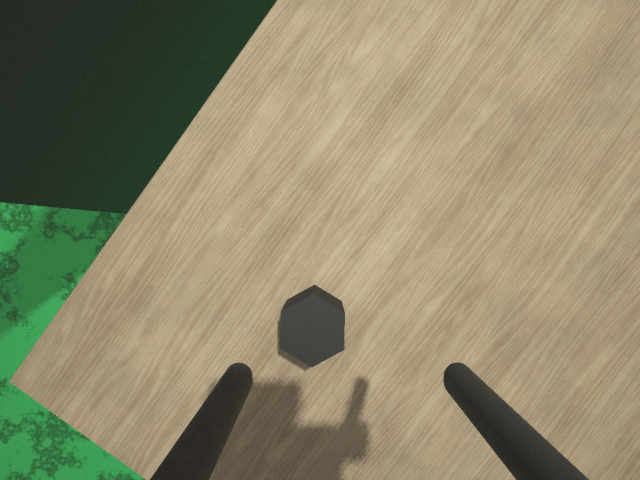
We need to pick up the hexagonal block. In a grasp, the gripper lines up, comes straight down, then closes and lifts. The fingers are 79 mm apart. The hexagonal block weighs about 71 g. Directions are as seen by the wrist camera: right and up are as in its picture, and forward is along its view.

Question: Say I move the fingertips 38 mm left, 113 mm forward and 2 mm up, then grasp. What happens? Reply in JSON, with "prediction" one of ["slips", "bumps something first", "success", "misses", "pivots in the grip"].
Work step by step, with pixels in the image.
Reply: Open fingertips: [236, 310] and [337, 310]
Their height above the table: 26 mm
Way in: a finger hits the hexagonal block at [344, 312].
Answer: {"prediction": "bumps something first"}
